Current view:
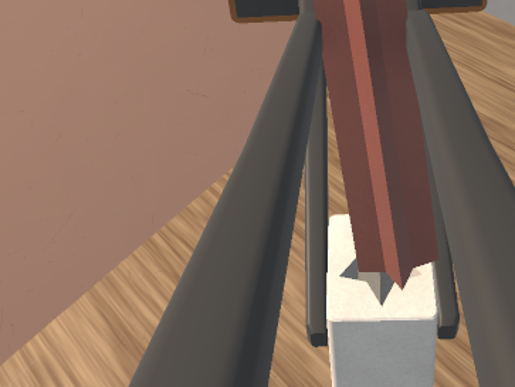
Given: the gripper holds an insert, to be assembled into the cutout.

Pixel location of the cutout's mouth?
[380, 262]

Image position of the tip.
[397, 255]

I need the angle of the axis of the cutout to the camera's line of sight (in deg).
32

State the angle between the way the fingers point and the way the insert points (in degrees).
79

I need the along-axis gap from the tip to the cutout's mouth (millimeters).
3.2

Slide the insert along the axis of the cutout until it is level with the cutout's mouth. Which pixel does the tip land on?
[397, 263]

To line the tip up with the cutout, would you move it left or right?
left

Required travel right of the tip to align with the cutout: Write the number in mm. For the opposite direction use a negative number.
-4.0

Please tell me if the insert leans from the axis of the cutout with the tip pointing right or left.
right

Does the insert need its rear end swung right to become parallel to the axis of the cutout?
yes

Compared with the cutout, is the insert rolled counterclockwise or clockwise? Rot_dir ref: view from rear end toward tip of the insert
counterclockwise

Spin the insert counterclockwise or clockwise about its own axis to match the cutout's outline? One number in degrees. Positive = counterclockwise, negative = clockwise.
-4

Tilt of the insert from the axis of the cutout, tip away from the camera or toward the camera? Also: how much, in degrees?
13° toward

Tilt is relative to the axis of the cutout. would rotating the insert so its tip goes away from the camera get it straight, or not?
yes

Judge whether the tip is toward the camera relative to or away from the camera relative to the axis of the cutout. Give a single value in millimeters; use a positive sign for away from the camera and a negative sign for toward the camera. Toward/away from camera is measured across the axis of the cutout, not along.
-0.2

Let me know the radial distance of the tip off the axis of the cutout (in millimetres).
4.0
